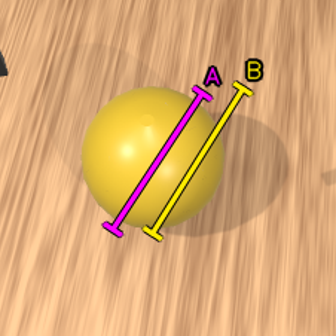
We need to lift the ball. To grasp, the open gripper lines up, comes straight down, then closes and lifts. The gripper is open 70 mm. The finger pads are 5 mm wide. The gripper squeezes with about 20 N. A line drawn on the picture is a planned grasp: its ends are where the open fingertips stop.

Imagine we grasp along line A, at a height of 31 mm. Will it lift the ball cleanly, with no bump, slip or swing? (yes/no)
yes
